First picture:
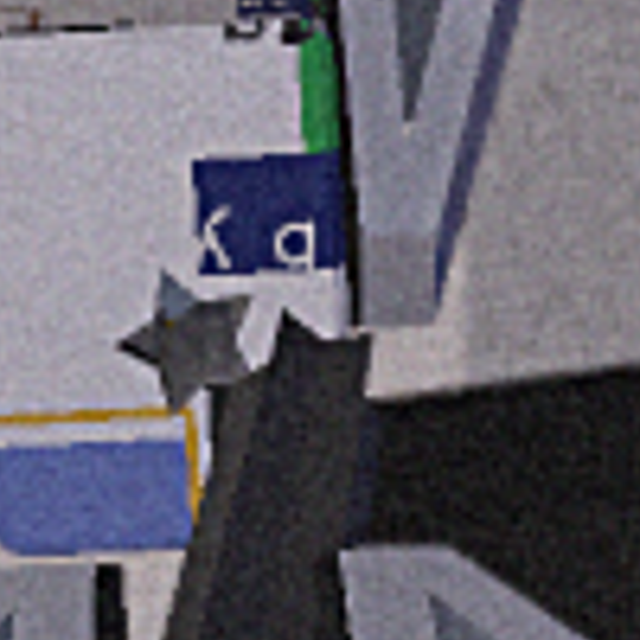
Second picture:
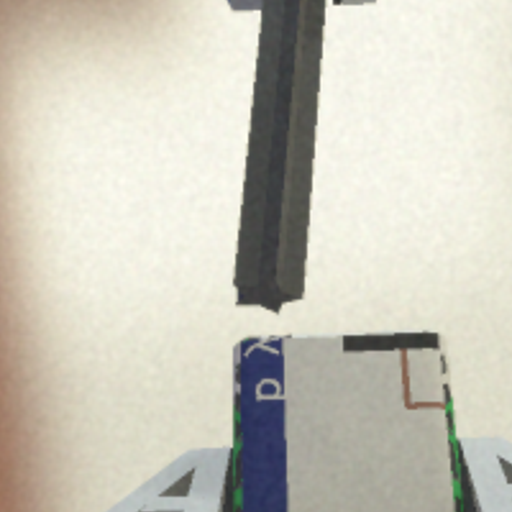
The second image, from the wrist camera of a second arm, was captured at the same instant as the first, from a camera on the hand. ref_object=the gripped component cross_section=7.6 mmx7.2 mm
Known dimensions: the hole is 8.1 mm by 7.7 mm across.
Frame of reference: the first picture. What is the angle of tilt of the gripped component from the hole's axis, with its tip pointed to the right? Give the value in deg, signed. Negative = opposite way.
6
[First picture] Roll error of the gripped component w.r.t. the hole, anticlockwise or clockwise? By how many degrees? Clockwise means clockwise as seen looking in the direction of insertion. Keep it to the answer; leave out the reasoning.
1° anticlockwise
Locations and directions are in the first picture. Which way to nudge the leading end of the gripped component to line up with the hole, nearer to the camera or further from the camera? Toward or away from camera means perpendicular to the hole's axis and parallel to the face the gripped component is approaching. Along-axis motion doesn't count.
Further
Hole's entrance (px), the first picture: (191, 342)
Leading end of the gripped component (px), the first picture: (313, 381)
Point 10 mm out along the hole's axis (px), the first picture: (194, 396)
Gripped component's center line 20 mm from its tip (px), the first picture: (286, 507)
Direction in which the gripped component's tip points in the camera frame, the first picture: [0.17, -0.13, 0.98]
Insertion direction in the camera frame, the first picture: [0.07, -0.13, 0.99]
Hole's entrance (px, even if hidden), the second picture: (327, 405)
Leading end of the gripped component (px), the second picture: (265, 297)
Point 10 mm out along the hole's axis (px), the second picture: (322, 316)
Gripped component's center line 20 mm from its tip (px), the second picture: (279, 137)
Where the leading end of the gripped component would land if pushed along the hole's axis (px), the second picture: (267, 403)
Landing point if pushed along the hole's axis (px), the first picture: (302, 316)
